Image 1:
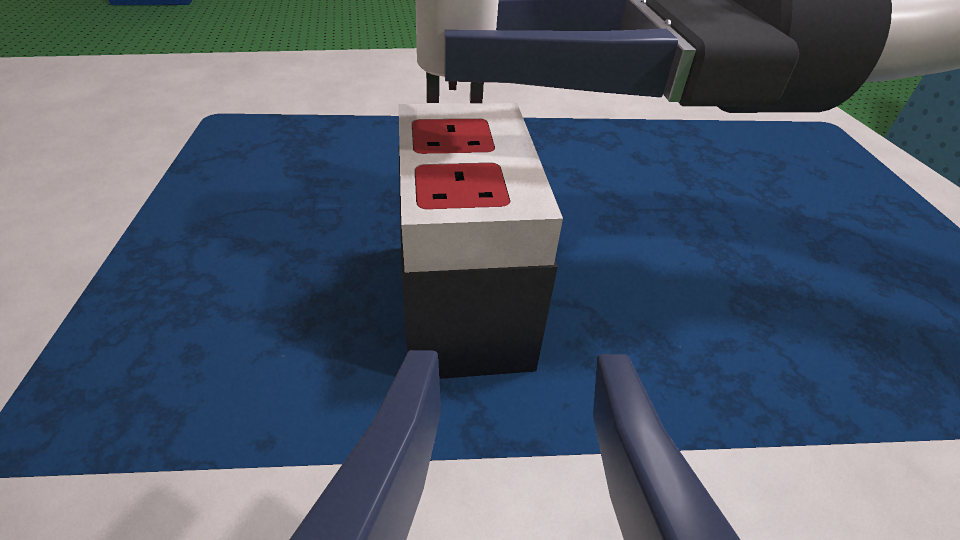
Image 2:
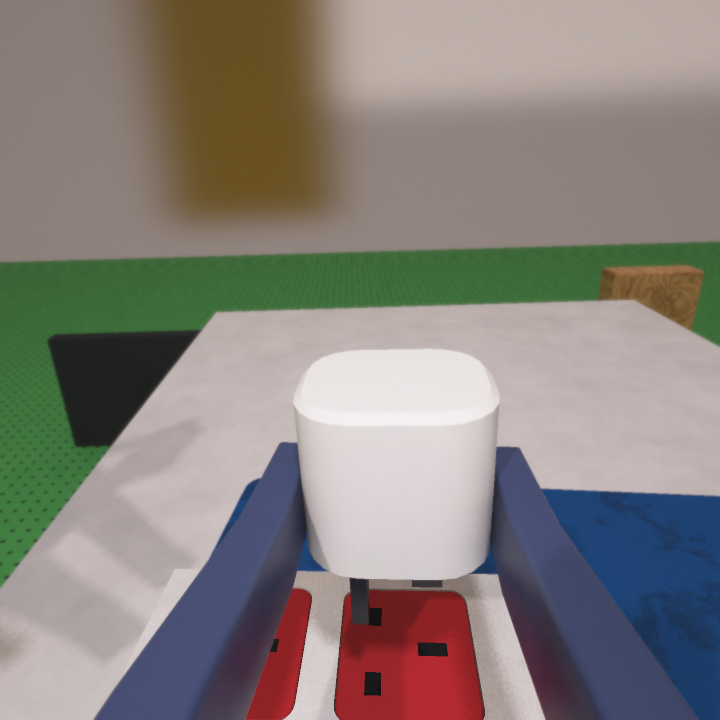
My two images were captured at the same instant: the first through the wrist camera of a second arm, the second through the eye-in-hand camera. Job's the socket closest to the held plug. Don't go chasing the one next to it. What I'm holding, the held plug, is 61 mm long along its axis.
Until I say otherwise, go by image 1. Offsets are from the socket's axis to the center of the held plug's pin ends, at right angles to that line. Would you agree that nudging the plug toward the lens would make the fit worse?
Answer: Yes

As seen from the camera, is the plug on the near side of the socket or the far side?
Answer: near

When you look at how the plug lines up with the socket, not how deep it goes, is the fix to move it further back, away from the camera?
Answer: Yes
